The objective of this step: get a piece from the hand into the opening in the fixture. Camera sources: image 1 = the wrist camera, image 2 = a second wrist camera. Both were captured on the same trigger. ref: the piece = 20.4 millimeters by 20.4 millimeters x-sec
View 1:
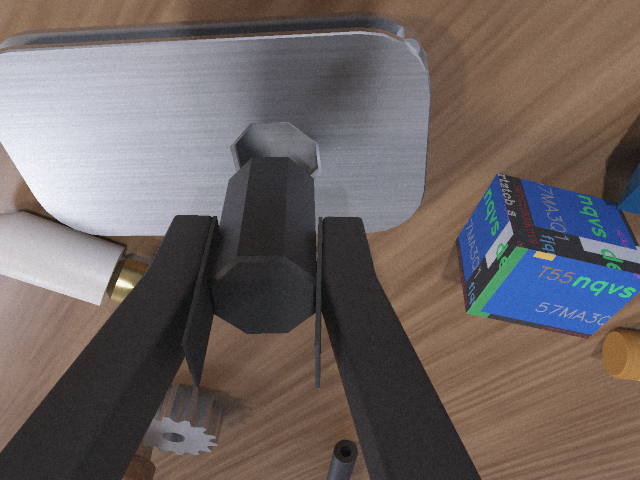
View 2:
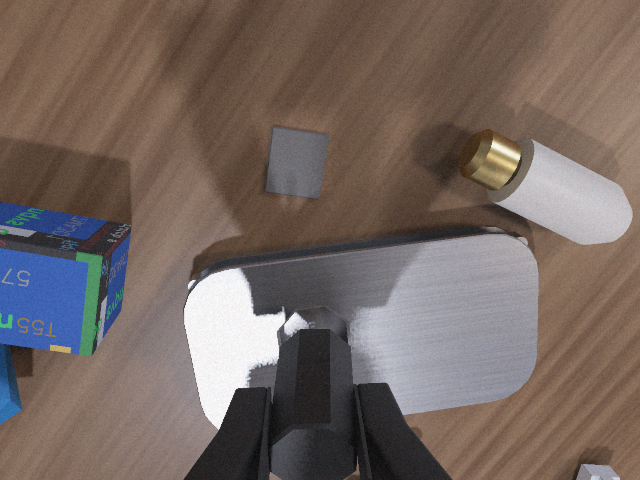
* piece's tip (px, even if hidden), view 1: (272,192)
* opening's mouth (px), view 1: (276,160)
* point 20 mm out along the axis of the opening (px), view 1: (265,212)
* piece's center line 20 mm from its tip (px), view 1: (268,242)
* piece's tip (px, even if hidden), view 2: (315,356)
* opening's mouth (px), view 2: (314,340)
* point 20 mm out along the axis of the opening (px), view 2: (320,374)
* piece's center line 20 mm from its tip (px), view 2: (314,405)
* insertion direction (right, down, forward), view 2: [-0.10, -0.30, 0.95]
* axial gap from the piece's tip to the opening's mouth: 12 mm
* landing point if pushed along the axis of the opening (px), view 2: (312,337)
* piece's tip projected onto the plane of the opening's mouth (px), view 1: (278,163)
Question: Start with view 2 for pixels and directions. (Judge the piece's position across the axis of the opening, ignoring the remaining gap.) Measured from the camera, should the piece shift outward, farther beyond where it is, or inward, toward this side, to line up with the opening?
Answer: Outward
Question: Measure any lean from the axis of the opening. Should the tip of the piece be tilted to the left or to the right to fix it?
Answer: The tip should be tilted to the left.
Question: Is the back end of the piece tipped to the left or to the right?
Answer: left
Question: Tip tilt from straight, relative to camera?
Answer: 7° toward the camera.
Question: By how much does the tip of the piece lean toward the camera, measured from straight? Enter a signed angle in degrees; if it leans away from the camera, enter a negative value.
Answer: 7°
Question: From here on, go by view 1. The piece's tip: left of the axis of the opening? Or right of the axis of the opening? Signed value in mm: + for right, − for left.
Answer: +1
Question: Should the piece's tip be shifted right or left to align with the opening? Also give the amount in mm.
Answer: 1 mm left
